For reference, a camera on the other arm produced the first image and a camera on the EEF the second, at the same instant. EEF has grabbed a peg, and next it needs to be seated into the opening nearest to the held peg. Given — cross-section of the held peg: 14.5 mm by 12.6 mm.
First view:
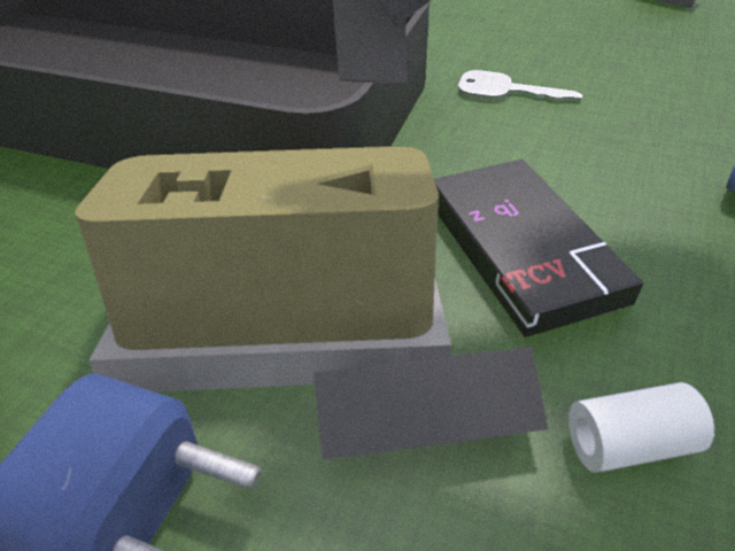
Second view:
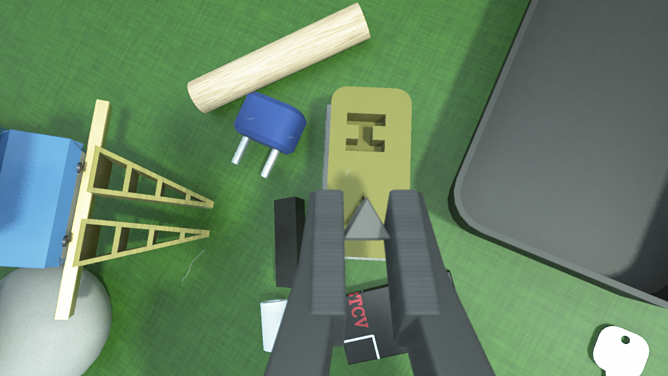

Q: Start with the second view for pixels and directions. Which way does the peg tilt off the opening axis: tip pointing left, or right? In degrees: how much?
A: Left, 2°

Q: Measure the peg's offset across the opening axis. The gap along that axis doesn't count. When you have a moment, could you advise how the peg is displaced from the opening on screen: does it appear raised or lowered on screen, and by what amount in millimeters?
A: Lowered, 6.6 mm

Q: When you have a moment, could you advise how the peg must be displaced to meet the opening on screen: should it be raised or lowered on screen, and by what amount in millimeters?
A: Raised, 6.6 mm

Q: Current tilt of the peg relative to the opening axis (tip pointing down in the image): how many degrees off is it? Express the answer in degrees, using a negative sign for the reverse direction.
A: 2

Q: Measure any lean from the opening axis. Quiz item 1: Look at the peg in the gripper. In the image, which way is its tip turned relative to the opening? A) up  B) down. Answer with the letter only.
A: B

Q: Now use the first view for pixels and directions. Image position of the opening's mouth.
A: [351, 179]

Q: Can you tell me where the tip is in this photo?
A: [381, 78]

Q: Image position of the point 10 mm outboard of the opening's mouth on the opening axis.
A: [349, 136]

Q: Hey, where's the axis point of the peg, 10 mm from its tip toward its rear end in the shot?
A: [378, 24]

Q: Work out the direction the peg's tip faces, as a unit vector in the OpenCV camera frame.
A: [0.06, 0.86, 0.50]

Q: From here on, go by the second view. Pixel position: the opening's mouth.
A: [362, 214]

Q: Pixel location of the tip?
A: [357, 229]

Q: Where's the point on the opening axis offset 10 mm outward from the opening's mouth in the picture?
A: [364, 213]

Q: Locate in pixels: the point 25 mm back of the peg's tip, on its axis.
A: [365, 225]

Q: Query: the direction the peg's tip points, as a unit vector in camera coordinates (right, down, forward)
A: [-0.03, 0.15, 0.99]

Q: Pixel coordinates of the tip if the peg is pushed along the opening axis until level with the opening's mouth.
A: [354, 230]

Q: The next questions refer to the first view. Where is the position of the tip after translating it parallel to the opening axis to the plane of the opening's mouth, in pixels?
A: [382, 184]

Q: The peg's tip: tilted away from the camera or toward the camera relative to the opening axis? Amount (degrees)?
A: Toward, 2°
